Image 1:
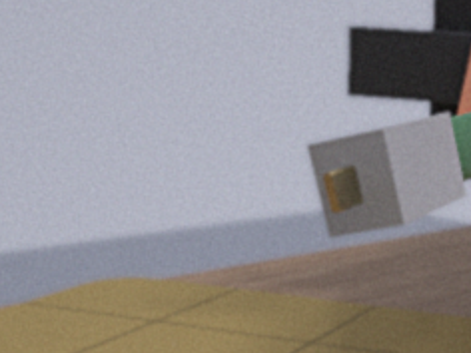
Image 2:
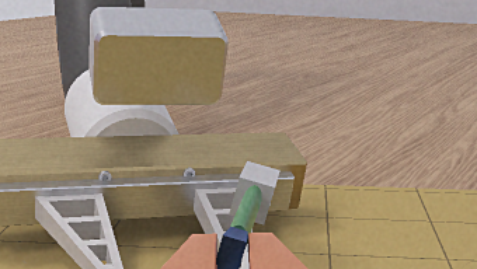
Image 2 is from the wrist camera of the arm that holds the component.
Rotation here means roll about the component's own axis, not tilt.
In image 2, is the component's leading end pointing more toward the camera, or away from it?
away
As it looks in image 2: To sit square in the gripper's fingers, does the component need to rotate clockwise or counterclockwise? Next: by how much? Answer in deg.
counterclockwise, 15.9°
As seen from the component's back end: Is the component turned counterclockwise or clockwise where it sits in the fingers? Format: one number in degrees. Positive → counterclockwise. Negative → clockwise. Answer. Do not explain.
-15.9
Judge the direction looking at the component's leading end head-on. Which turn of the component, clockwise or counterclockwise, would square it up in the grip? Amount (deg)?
clockwise, 15.9°
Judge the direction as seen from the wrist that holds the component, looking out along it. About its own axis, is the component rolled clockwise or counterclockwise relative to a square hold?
clockwise
